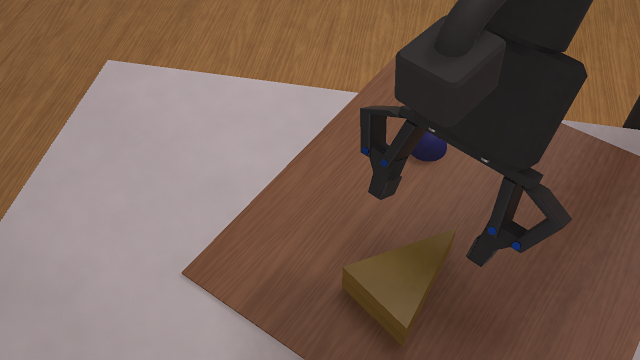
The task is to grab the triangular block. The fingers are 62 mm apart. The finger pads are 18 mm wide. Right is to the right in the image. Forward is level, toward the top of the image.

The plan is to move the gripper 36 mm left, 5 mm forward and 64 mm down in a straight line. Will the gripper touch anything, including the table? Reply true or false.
true
